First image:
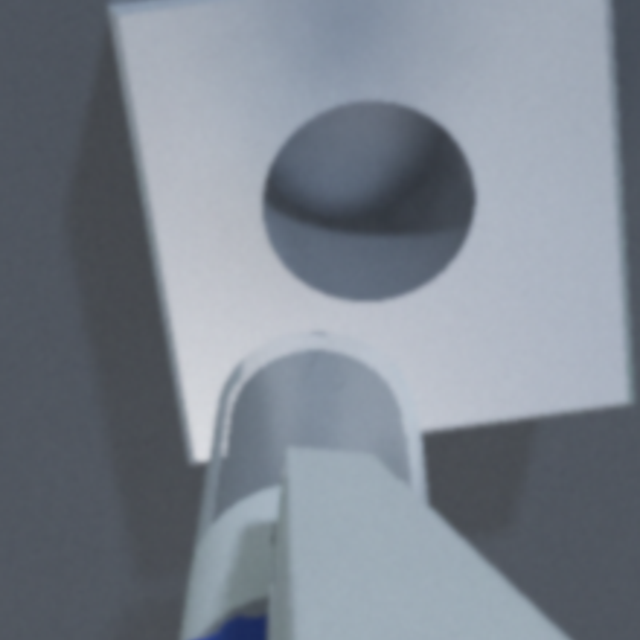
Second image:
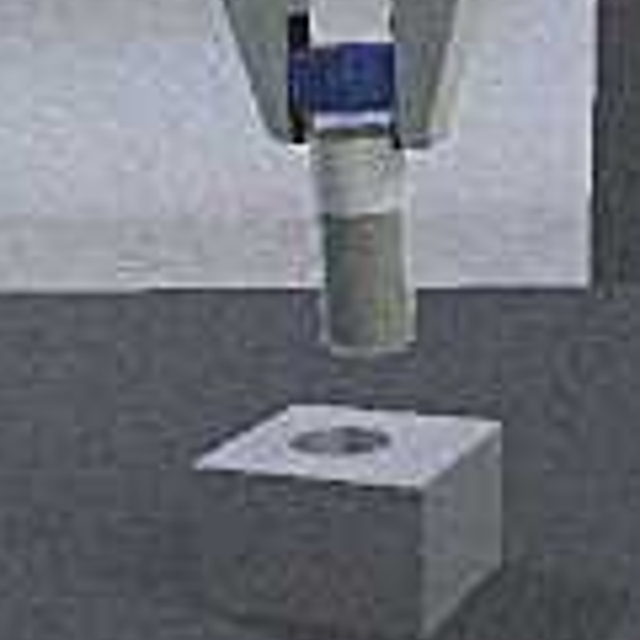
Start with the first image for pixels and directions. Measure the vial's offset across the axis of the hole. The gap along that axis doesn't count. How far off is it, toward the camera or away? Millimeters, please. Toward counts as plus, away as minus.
-9.3 mm
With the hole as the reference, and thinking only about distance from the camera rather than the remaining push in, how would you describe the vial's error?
Further from the camera than the target
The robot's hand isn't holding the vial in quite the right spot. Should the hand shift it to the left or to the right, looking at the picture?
It should shift it to the right.
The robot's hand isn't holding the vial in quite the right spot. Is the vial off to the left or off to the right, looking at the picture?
It's off to the left.
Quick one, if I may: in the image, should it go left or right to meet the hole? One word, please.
right
